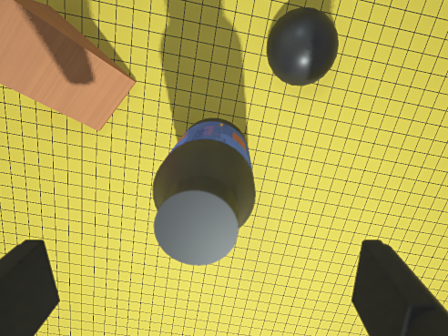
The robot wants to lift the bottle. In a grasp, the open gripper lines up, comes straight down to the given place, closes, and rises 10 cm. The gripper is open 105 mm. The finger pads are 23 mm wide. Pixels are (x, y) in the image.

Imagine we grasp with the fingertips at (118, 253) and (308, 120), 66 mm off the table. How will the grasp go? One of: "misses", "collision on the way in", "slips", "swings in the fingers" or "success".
success
